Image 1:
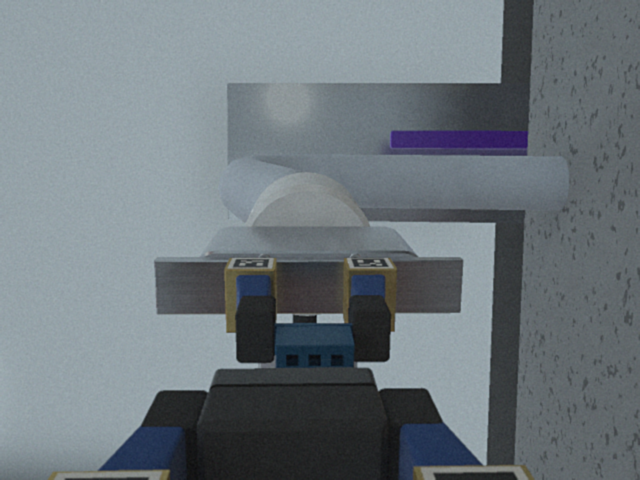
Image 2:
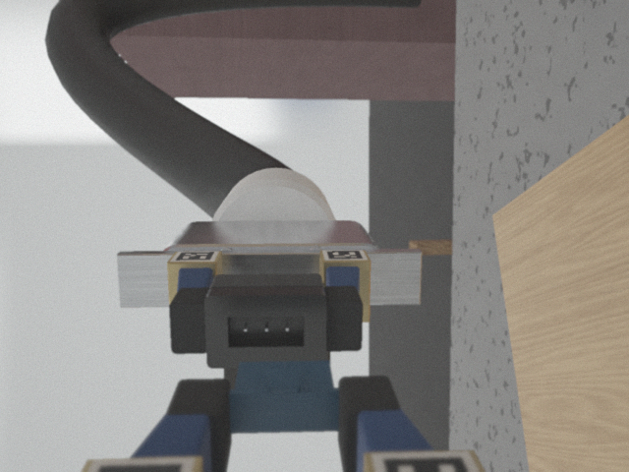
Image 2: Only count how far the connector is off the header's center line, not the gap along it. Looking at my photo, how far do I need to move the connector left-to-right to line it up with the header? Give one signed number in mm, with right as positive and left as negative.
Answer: -5.4 mm

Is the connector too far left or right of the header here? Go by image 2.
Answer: right

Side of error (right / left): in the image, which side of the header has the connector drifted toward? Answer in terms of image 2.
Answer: Right
